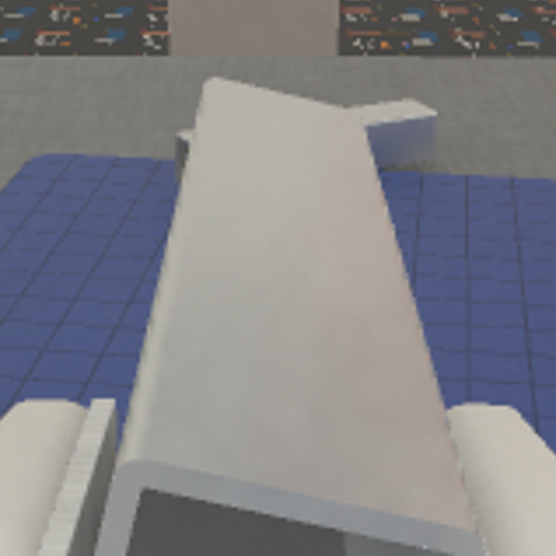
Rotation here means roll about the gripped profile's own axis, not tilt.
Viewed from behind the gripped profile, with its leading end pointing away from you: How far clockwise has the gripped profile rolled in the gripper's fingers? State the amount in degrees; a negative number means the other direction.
13

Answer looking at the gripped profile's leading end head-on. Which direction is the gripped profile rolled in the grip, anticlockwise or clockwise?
Anticlockwise

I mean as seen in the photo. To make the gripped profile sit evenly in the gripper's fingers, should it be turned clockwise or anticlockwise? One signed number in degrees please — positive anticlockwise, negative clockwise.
13
